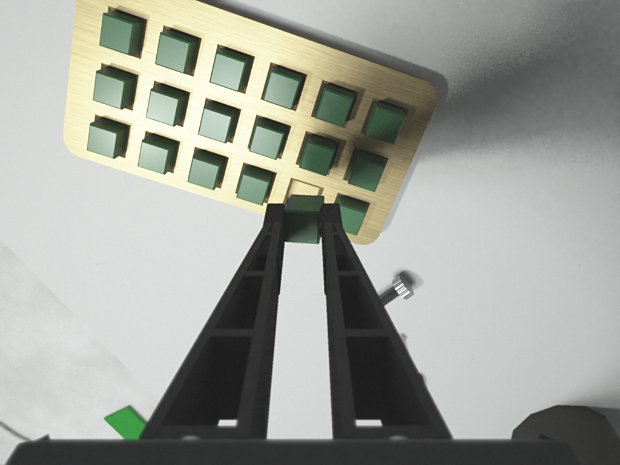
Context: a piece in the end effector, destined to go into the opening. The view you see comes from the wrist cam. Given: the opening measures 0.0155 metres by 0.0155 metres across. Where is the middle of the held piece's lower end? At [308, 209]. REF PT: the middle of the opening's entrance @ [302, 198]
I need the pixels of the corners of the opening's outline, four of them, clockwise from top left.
[292, 180], [320, 189], [311, 214], [284, 206]

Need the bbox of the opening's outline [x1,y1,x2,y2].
[284, 180, 320, 214]

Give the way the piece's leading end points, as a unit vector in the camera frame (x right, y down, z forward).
[0.14, -0.40, 0.91]

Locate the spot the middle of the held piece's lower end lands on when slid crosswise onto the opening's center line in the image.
[295, 234]

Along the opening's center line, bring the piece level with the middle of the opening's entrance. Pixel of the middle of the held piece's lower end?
[312, 176]

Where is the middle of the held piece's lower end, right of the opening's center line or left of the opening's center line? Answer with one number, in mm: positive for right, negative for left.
4

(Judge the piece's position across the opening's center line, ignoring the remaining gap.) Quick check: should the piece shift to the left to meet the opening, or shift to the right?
It should shift to the left.

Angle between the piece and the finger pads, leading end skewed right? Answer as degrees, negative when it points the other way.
8

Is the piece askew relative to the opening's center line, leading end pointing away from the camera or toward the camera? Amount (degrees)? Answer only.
1 degree away

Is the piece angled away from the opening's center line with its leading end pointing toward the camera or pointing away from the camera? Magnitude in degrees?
1 degree away

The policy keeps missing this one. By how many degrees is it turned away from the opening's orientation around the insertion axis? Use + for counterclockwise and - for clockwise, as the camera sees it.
18°

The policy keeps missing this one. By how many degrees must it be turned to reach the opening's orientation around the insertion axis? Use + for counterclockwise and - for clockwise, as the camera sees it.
-18°

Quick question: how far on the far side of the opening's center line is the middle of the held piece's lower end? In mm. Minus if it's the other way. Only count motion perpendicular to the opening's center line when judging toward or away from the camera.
-13
